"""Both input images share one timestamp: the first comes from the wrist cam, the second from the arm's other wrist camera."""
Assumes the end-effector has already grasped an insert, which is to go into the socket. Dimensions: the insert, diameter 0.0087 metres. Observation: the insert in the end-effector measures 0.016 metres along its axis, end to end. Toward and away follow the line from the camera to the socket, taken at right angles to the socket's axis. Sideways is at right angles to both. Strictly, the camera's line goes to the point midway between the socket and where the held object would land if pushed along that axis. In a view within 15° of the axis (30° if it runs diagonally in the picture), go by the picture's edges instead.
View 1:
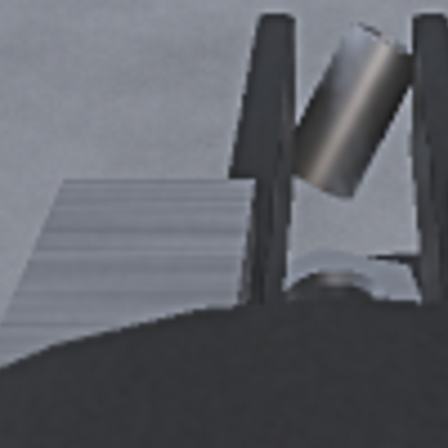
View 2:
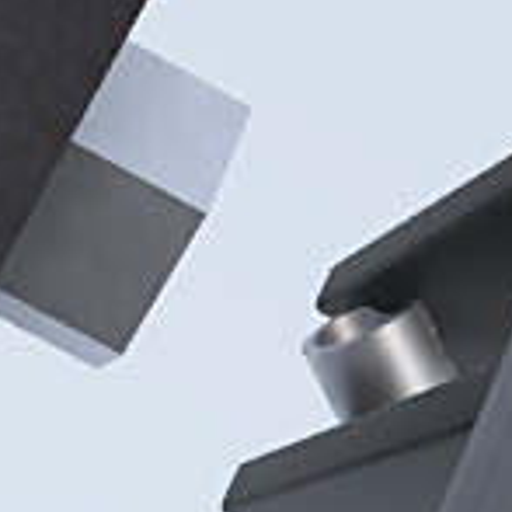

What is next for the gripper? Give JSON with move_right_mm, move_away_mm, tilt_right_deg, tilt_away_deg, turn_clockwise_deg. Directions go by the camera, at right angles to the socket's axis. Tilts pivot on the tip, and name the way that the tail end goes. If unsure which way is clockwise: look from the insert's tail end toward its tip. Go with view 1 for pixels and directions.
{"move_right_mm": 2.0, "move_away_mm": -0.9, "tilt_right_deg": -28, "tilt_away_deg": -17, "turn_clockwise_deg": 0}
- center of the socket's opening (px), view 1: (335, 299)
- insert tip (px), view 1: (315, 178)
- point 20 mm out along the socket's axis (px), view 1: (335, 126)
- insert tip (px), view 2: (359, 321)
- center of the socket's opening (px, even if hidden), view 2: (172, 242)
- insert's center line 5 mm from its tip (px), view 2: (391, 385)
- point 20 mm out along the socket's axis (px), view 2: (433, 392)
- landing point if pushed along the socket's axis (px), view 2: (181, 220)
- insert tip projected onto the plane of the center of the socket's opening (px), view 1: (316, 294)
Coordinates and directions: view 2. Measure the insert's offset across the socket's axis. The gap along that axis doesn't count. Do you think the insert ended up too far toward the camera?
No
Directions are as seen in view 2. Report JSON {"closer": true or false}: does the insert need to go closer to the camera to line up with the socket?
{"closer": true}
